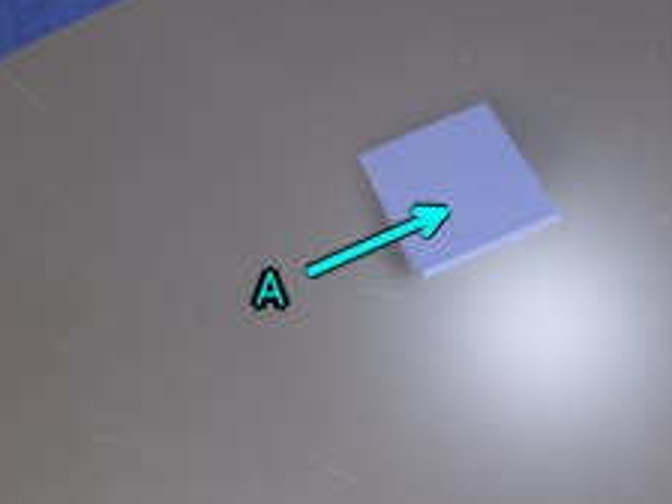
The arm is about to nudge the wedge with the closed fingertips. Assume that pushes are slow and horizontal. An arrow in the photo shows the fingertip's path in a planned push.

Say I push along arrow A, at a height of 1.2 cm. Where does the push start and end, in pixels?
From (310, 271) to (442, 211)

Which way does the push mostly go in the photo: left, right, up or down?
right

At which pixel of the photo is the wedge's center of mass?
(462, 203)

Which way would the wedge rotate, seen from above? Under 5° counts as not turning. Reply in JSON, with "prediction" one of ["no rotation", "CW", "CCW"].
{"prediction": "no rotation"}
